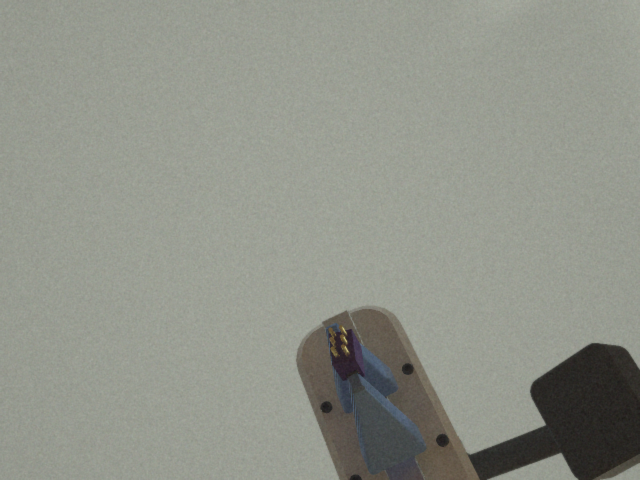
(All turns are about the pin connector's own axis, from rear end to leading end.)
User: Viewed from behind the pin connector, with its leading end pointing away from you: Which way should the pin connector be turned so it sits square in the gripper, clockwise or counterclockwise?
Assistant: clockwise
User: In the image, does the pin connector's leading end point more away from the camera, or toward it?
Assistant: toward
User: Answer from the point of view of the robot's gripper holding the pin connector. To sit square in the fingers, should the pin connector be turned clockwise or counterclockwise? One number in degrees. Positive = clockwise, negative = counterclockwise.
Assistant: +15
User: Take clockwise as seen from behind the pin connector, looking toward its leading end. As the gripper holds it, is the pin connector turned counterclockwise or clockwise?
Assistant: counterclockwise
